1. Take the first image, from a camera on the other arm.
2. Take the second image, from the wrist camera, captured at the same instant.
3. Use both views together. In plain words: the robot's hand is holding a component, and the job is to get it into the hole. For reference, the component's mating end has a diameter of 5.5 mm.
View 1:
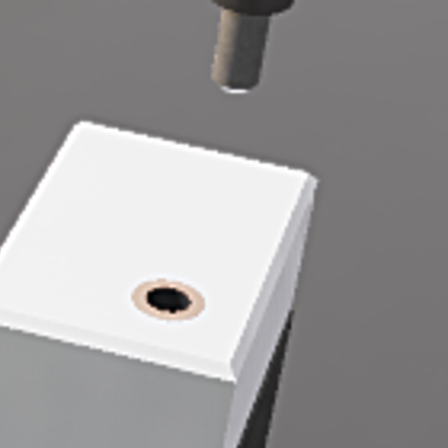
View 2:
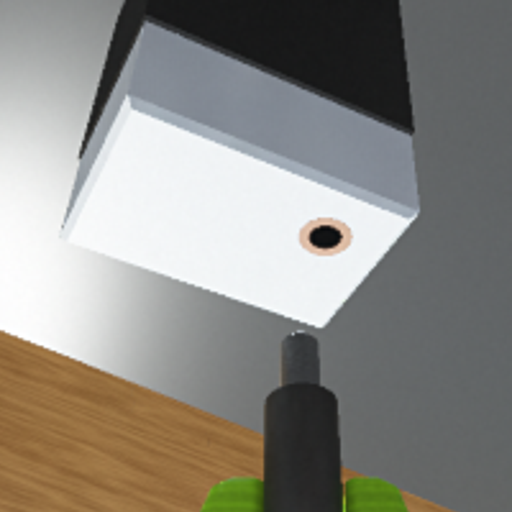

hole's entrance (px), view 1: (168, 300)
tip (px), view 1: (234, 84)
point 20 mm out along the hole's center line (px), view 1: (191, 151)
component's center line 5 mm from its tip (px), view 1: (241, 43)
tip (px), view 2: (299, 340)
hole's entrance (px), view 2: (325, 237)
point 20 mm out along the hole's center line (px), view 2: (326, 329)
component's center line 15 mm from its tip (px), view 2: (301, 429)
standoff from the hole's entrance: 26.2 mm
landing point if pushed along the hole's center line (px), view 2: (301, 214)
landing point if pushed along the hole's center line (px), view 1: (201, 281)
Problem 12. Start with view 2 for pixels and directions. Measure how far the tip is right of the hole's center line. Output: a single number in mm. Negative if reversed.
-3.9
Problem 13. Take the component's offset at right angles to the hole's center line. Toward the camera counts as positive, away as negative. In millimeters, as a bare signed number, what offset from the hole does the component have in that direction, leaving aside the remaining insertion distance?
5.2
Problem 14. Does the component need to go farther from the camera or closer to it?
Farther from the camera, by 5.2 mm.
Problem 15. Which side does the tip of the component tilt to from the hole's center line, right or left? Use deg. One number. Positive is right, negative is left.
-2
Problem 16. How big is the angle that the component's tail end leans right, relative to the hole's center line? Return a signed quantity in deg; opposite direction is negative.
2
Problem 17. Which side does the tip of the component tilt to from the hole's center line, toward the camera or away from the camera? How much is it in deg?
1° toward
